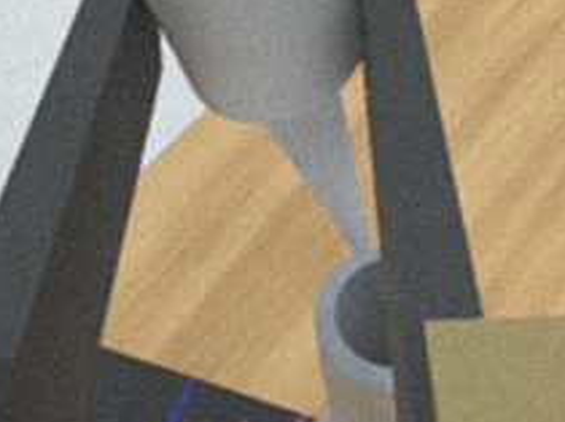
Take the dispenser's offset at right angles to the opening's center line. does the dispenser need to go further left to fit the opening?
no
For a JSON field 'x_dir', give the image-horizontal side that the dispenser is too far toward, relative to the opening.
left
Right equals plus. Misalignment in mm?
-3 mm
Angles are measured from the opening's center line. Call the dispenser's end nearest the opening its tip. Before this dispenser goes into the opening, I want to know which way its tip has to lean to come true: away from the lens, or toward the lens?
Toward the lens
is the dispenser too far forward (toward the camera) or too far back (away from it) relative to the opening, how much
too far back, 7 mm
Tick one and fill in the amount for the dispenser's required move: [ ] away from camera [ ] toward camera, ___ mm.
Toward camera, 7 mm
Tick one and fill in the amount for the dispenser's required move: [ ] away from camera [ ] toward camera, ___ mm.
Toward camera, 7 mm
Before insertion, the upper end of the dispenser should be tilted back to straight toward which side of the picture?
Right
